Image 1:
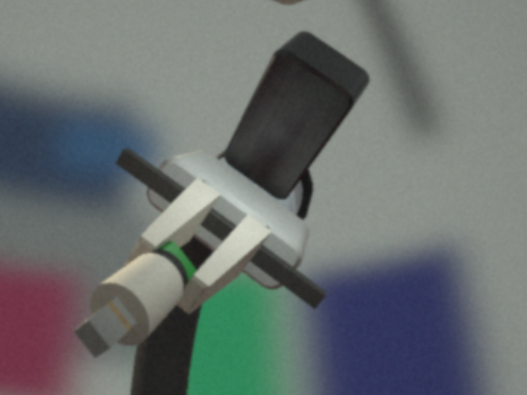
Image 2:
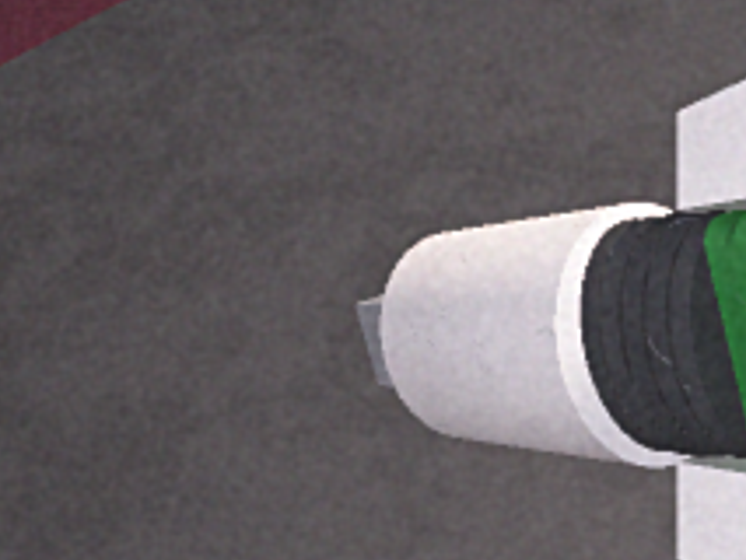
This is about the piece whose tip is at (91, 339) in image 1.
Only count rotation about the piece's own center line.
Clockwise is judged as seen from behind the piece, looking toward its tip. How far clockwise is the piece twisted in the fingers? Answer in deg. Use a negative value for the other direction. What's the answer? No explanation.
-18
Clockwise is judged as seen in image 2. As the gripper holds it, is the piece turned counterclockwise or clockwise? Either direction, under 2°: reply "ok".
Counterclockwise
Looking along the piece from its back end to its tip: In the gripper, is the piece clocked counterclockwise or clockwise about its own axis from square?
Counterclockwise
